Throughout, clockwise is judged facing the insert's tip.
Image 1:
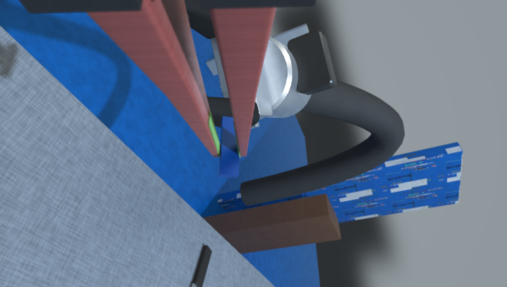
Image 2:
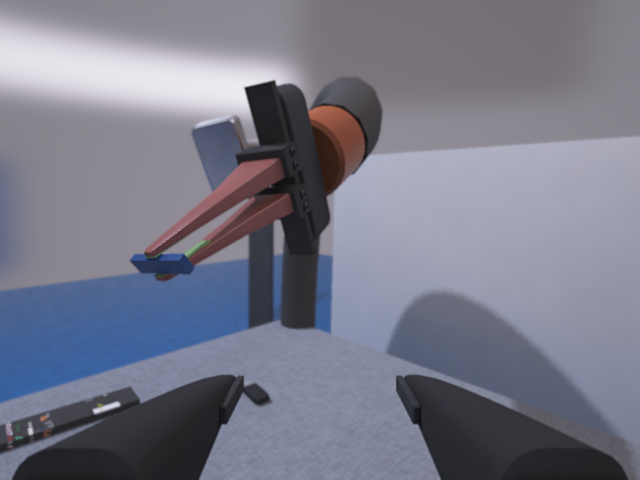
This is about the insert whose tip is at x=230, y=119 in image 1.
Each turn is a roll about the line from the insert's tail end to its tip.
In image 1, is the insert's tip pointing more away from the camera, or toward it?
Away
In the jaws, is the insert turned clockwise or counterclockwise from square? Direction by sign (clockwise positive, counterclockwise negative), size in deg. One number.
-16.8
